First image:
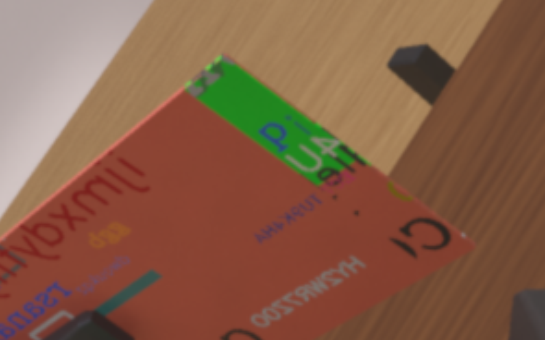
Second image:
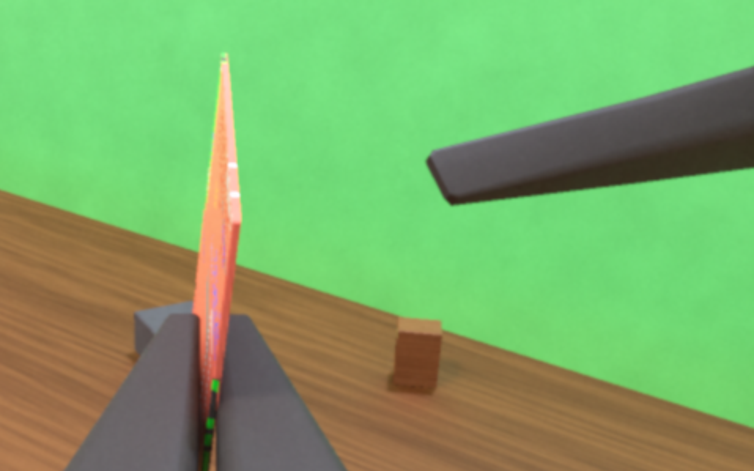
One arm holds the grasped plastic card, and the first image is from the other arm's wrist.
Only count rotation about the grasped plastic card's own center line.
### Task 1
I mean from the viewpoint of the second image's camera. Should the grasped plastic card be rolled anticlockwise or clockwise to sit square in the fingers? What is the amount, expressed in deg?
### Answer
5° anticlockwise
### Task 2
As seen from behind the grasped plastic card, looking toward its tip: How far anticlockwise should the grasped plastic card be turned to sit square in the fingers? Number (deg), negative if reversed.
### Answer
5
